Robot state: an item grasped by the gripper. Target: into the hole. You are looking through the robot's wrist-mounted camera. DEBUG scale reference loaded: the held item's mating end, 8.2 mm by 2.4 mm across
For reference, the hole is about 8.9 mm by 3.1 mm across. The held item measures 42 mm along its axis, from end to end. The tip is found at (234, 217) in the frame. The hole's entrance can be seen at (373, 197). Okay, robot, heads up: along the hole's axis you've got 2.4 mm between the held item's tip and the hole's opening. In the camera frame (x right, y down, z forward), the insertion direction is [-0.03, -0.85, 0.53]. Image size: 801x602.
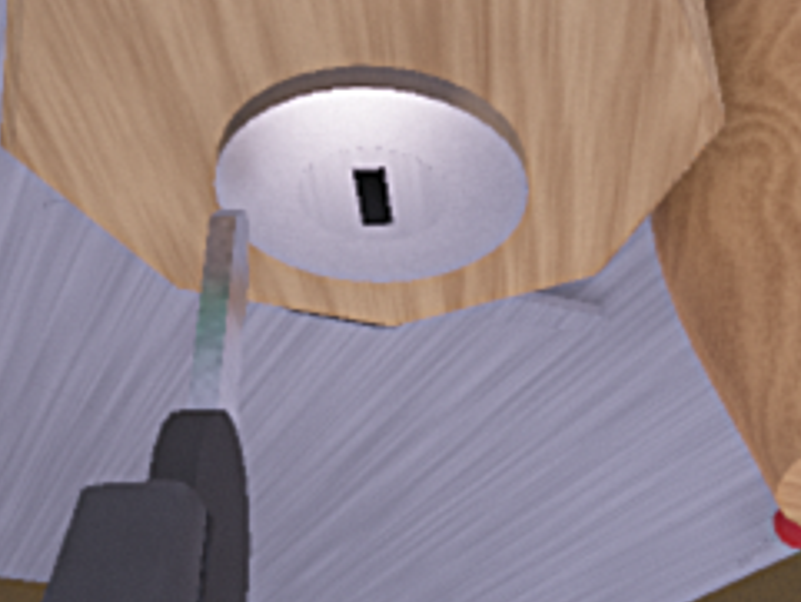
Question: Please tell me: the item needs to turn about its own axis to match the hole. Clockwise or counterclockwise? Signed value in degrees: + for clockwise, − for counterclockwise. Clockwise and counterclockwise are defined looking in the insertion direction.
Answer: -1
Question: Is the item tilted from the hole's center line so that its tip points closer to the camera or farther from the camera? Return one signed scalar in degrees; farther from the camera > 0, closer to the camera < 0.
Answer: 1
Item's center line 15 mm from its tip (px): (220, 357)
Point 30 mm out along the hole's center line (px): (363, 496)
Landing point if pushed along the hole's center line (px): (236, 196)
